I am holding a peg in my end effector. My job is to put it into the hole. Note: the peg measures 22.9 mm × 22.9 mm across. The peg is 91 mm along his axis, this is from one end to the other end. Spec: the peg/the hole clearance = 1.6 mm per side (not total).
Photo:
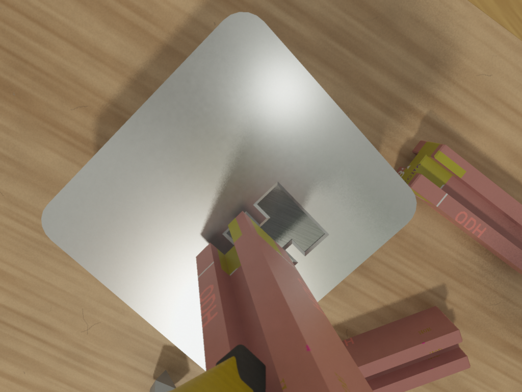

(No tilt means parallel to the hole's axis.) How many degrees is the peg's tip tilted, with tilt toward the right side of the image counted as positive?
-8.8°

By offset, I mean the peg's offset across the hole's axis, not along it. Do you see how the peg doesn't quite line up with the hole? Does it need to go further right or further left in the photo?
It needs to go further right.

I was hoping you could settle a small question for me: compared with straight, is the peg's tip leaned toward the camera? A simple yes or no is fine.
Yes

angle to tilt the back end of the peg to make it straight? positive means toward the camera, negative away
+4.4°

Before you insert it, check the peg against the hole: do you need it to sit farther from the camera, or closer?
Closer
